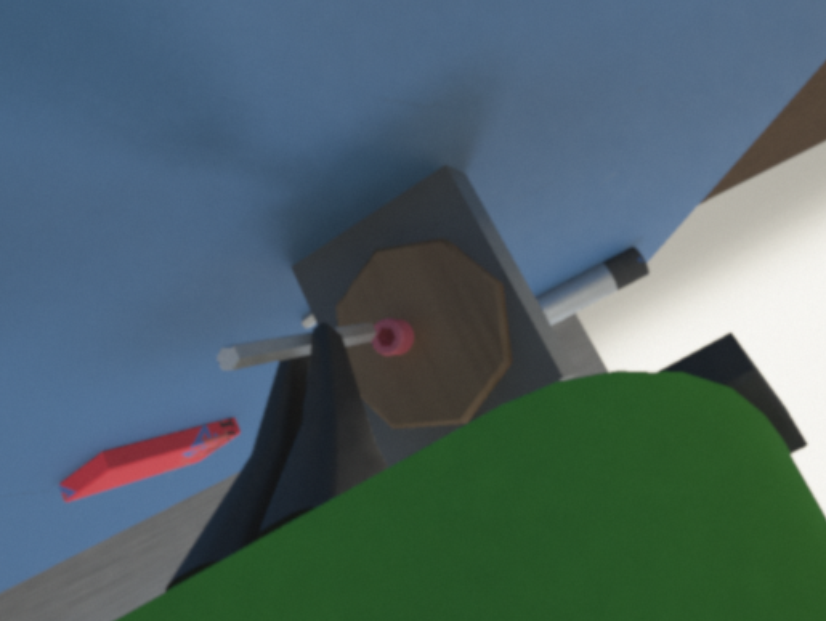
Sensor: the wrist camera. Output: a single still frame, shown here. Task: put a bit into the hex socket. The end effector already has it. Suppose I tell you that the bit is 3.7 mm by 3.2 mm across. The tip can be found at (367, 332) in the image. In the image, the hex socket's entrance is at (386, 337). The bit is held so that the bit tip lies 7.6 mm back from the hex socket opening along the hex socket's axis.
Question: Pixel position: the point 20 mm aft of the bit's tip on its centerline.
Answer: (318, 341)
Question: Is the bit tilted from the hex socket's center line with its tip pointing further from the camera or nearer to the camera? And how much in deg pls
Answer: 2° further
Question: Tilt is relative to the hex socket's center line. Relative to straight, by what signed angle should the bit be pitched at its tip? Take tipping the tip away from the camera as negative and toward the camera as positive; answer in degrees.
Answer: +2°
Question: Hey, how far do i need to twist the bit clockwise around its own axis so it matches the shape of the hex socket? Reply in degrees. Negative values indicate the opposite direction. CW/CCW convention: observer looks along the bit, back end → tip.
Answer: 0
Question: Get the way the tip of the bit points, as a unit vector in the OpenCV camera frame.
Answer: [0.36, 0.08, 0.93]
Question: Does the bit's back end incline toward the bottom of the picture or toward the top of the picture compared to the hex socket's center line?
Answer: Down
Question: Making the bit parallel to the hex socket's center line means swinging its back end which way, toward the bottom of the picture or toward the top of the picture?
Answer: Up
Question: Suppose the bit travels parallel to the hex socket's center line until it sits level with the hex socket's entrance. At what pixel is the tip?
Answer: (384, 331)
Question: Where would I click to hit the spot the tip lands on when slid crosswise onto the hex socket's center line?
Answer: (368, 337)
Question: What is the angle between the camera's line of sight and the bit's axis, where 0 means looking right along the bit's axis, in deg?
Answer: 24
